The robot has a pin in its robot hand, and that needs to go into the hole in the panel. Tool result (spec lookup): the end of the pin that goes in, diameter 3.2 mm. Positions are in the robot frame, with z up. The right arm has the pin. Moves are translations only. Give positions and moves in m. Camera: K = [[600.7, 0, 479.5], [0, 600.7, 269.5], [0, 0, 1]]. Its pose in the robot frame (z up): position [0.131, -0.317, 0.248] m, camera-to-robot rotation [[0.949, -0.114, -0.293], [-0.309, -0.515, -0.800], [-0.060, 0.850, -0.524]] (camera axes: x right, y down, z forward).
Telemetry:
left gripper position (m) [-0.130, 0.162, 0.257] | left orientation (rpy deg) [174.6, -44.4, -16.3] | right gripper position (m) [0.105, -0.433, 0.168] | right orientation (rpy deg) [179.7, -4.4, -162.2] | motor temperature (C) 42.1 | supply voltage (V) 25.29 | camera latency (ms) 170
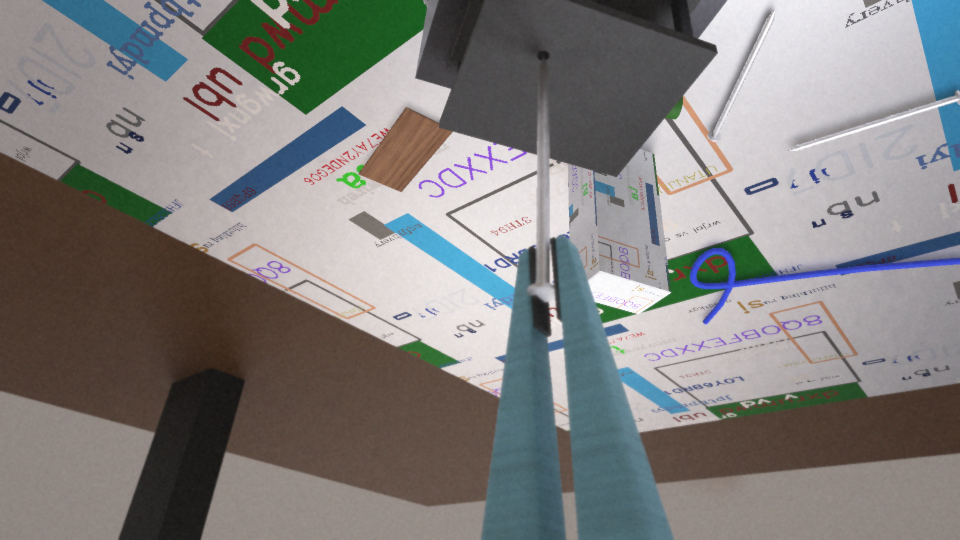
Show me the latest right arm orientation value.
[179.7, -4.4, -162.2]
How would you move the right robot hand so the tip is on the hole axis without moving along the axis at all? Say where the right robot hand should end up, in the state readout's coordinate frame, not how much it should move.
[0.105, -0.433, 0.168]
